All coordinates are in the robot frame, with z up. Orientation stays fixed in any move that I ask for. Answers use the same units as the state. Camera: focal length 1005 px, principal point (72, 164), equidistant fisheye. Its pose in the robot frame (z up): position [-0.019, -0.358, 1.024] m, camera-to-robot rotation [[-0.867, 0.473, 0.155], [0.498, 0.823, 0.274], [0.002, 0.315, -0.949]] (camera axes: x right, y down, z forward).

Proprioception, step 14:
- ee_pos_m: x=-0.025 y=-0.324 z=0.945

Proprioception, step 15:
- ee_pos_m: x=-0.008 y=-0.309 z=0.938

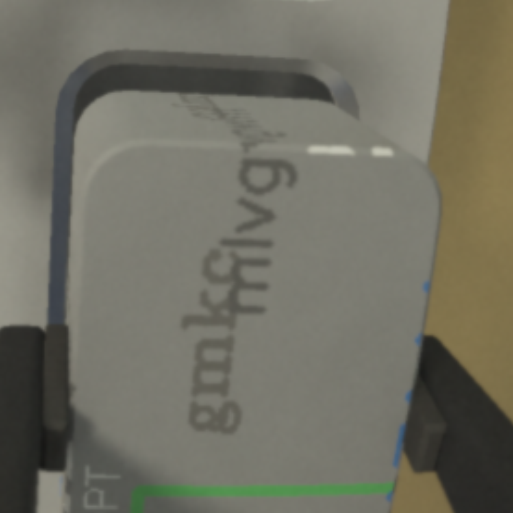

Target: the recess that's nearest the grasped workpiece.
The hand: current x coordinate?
-0.008 m
